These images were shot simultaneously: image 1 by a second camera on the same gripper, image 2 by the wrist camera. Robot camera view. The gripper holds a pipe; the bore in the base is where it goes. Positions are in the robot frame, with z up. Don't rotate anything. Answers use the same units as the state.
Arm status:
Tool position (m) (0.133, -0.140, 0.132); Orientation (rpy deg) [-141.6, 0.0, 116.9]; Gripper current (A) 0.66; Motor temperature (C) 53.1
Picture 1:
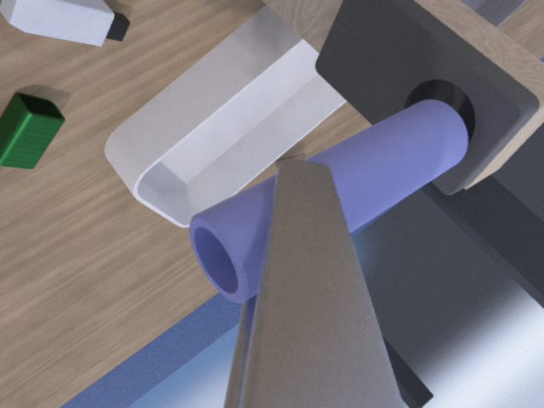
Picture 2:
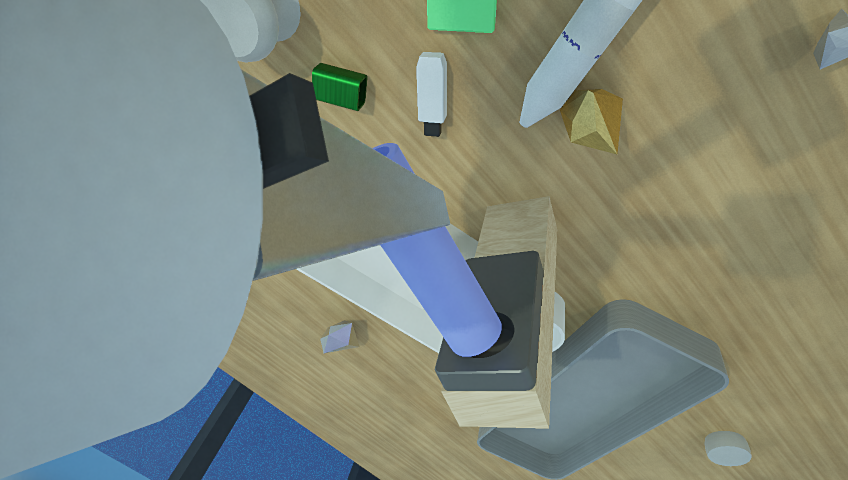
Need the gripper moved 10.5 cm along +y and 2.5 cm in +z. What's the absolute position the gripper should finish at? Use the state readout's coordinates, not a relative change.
(0.133, -0.035, 0.157)
